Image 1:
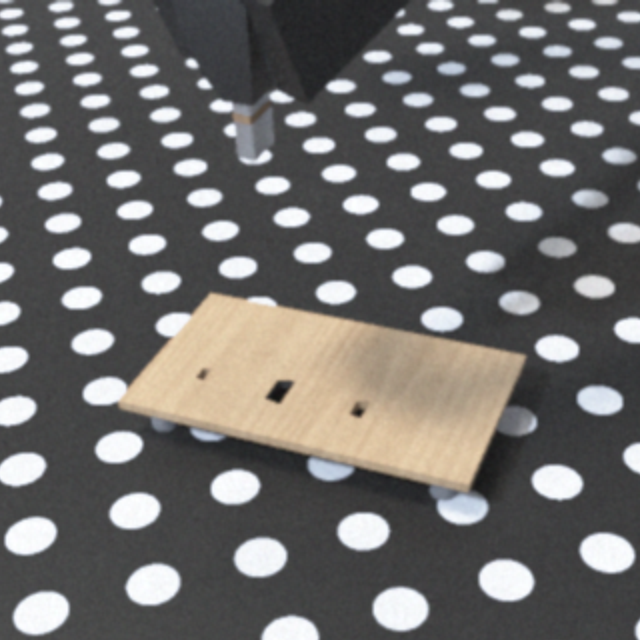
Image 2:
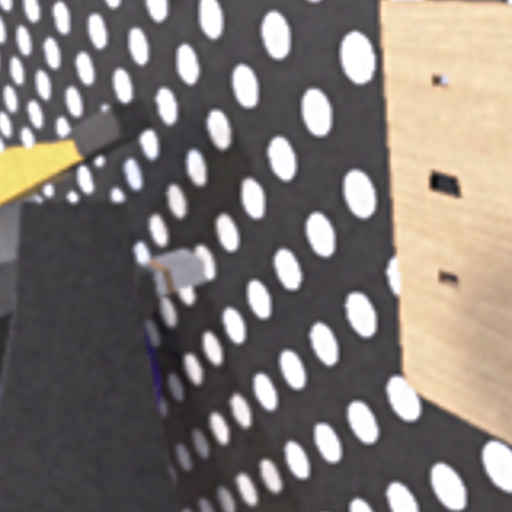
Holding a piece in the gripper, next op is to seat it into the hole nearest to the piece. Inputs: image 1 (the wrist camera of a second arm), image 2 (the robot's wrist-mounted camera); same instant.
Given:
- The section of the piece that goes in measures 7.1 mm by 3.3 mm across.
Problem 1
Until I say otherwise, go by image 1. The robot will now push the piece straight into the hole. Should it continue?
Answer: Yes. It's lined up and straight, so slide it straight in.
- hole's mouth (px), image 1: x=279, y=390
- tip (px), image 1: x=255, y=150
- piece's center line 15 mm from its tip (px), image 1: x=244, y=38
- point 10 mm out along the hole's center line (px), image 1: x=274, y=344
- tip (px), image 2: x=195, y=263
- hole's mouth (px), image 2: x=444, y=183
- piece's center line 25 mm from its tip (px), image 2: x=29, y=317
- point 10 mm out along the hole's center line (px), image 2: x=391, y=200
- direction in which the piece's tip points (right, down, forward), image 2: [0.90, -0.29, 0.32]
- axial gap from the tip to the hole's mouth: 44 mm
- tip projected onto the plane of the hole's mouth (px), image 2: x=444, y=183
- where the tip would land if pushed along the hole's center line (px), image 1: x=279, y=390
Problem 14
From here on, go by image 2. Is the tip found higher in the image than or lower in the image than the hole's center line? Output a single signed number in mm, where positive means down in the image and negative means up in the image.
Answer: 0
